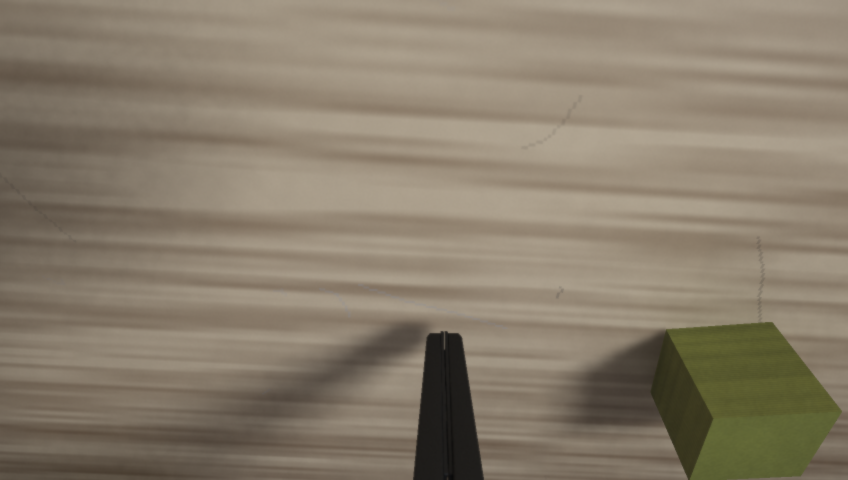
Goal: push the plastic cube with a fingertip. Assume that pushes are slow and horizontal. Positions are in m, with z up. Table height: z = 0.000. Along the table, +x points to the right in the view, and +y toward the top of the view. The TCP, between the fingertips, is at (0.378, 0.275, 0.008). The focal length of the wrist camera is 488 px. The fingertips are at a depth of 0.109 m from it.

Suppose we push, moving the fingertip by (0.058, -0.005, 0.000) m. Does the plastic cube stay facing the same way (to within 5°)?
No
